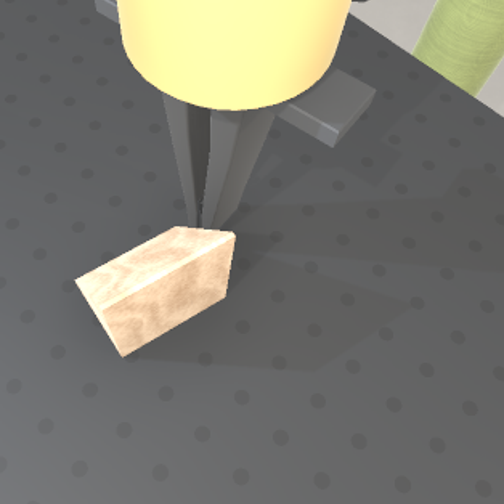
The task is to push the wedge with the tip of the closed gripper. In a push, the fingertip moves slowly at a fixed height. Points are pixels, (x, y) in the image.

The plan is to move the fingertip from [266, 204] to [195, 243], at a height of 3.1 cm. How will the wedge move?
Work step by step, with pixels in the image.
In the image, it goes mostly left.
The center of mass is at [155, 282]. Projected to the push's height, it's at [152, 266].
The push's line passes through the center of mass.
Pushing left, through the center of mass, slides it with almost no turn.
Answer: It slides along with almost no turn.
